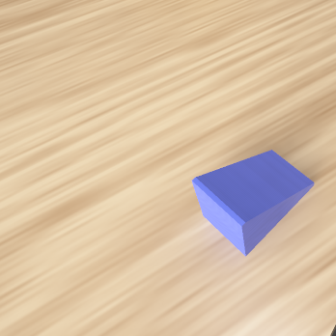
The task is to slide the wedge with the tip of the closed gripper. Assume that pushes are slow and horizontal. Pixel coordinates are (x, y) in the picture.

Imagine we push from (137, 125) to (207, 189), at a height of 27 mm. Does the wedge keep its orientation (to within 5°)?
No.
